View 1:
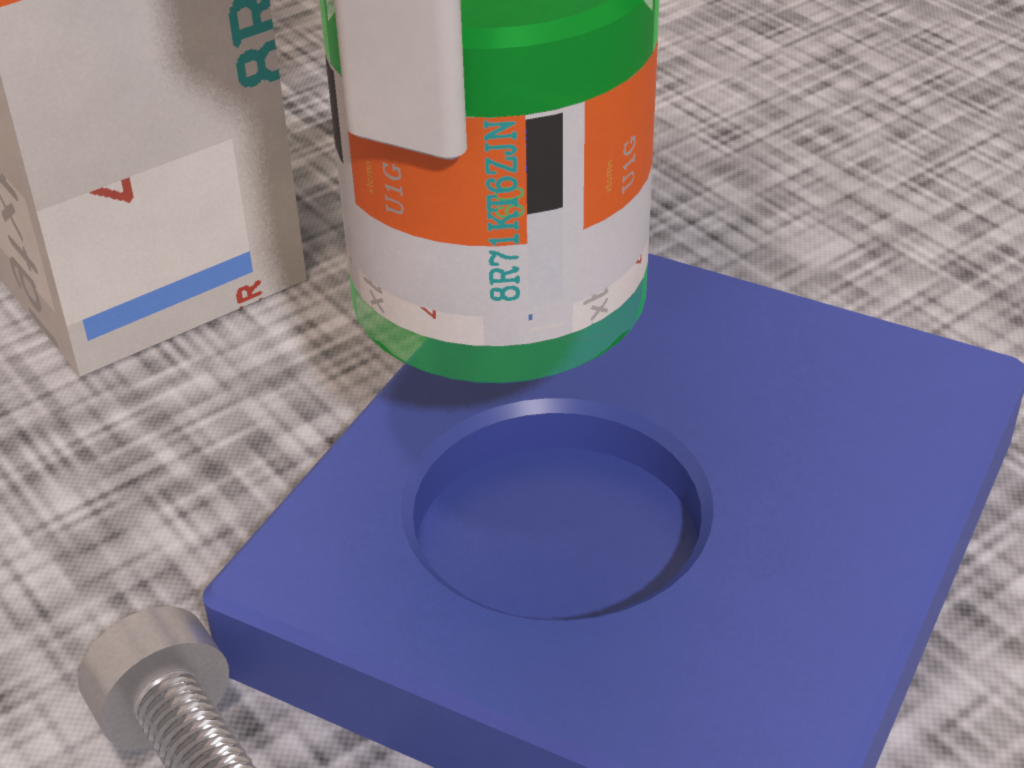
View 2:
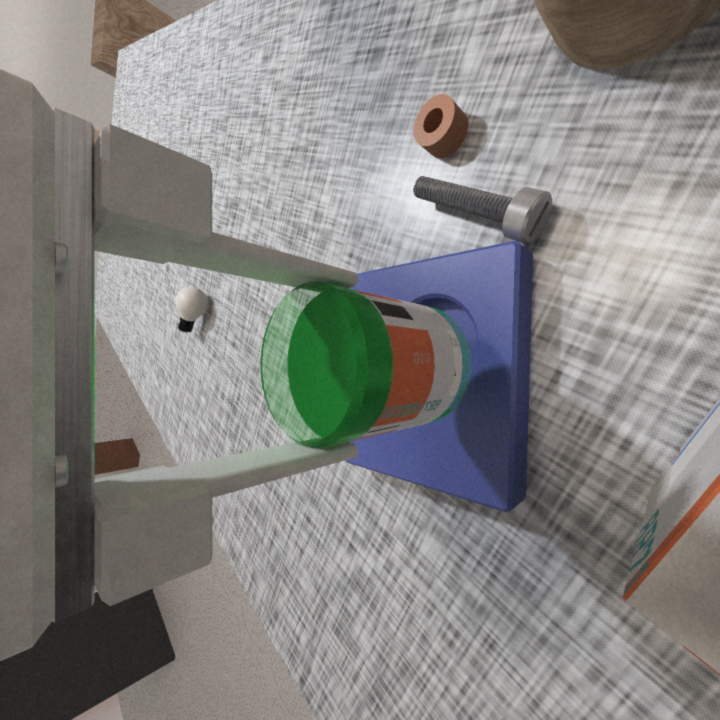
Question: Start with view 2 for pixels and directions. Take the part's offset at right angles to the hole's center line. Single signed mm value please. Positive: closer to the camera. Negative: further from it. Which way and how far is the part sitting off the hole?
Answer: 16.3
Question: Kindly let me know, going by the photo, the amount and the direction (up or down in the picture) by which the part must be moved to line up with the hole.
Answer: Up, 9.6 mm
